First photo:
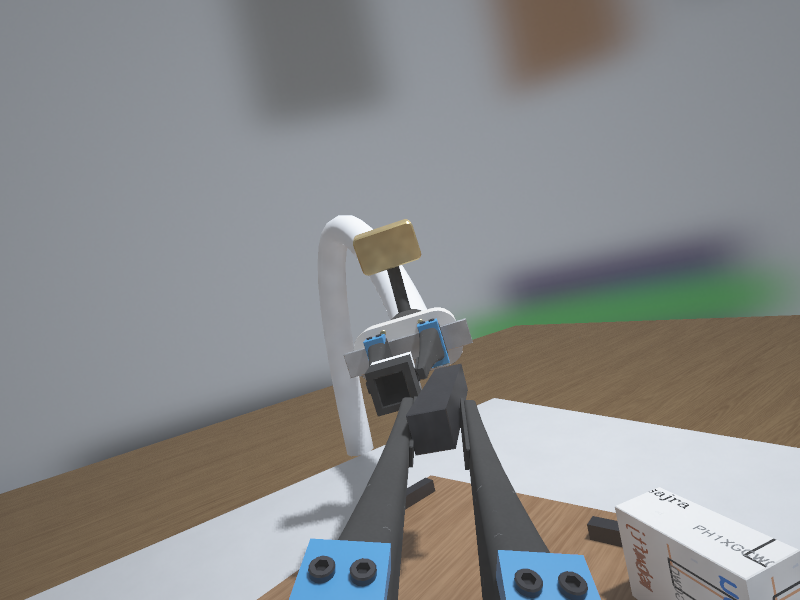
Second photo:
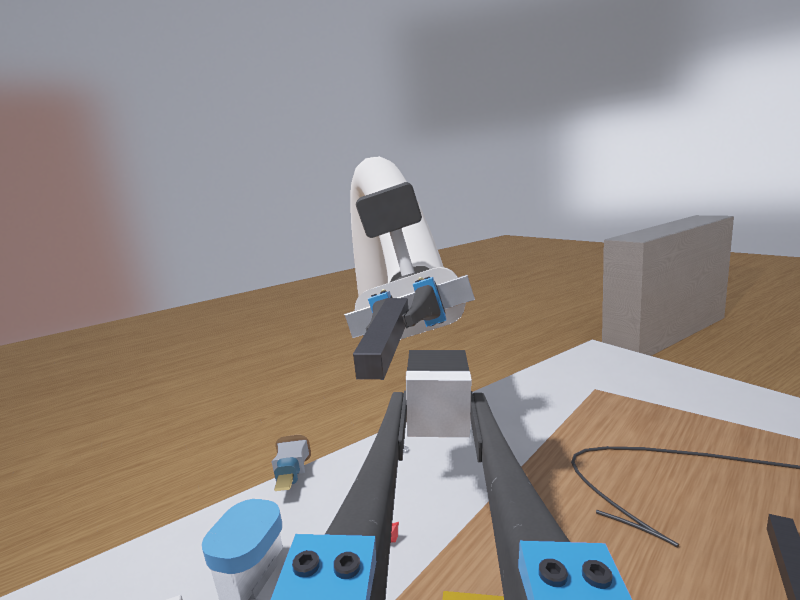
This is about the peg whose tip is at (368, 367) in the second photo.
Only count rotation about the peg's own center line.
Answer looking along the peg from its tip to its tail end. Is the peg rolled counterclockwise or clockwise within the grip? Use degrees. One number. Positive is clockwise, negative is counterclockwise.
15
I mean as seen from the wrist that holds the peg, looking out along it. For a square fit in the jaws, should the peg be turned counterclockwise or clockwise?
Clockwise
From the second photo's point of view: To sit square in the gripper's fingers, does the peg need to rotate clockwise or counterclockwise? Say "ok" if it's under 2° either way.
Counterclockwise
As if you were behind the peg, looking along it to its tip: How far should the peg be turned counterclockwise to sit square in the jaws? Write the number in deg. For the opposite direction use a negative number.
-15
